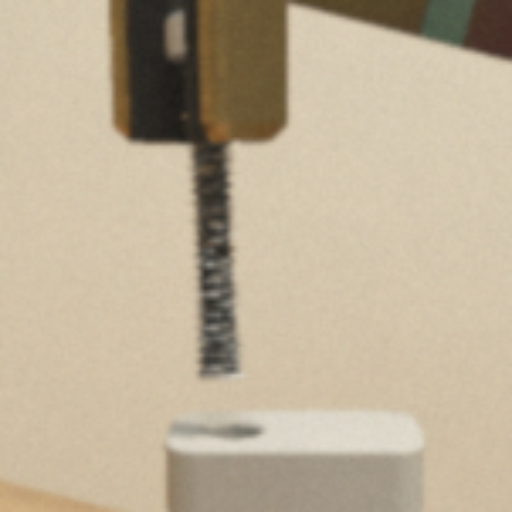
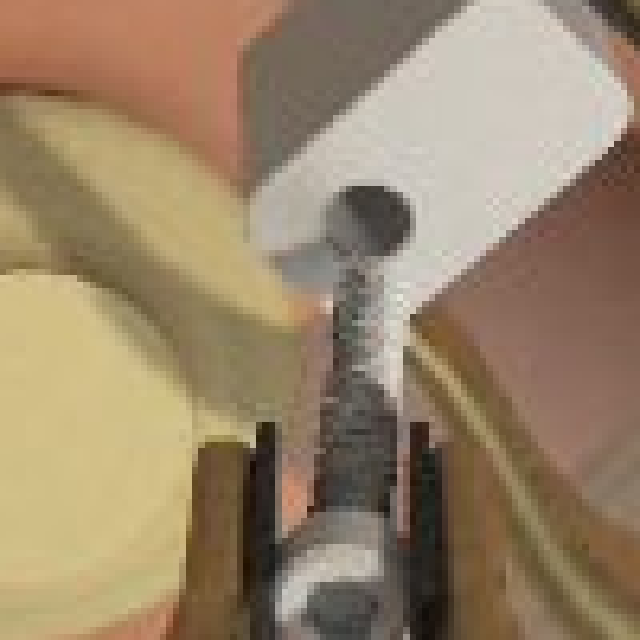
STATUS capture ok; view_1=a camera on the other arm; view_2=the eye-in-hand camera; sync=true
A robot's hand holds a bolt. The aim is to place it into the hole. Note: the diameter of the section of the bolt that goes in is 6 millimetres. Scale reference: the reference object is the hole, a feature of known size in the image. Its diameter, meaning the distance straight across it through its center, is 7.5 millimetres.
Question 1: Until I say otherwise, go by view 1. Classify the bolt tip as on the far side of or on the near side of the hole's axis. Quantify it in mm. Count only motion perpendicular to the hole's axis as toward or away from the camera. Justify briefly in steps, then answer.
View 1: tip at (220, 378), hole at (233, 429)
View 2: tip at (372, 291), hole at (366, 225)
Let g be the gap along the axis, d the offset away from view 1's camera, and s the offset to the right in view 1
s ≈ -1.6 mm
In view 1 it looks 6.5 mm out along the axis: 0.96 g + 0.28 d = 6.5
In view 2 it looks 5.4 mm out along the axis: 0.5 g - 0.66 d - 0.56 s = 5.4
Solving: g = 7.2 mm, d = -1.4 mm
So: 1.4 mm to the near side

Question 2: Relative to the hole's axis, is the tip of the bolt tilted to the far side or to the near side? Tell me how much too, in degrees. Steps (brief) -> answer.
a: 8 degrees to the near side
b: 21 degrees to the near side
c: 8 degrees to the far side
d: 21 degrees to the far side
If it were straight, the bolt would be seen about 76° from end-on
It's seen about 84° from end-on
Its rear end leans 84 - 76 = 8° to the far side, so its tip points to the near side
So: a

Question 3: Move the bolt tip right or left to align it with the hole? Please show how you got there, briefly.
Tip at (220, 378), hole at (233, 429)
Gap along the axis ≈ 7.2 mm
Pushed straight in, it lands at (221, 433)
Its miss has a component of 12.2 px left
Scale that way ≈ 7.85 px/mm
Offset = 12.2 / 7.85 = 1.6 mm
So: right
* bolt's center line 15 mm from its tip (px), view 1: (215, 259)
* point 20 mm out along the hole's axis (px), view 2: (384, 354)
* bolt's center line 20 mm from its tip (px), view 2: (360, 416)
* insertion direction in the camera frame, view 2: [-0.07, -0.46, 0.89]
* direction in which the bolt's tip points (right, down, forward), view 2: [0.04, -0.40, 0.92]
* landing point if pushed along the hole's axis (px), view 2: (366, 247)

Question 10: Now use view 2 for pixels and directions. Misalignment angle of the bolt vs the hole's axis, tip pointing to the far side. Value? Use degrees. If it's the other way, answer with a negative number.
5

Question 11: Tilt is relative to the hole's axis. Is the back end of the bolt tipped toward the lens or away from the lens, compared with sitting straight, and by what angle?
Toward the lens, 5°
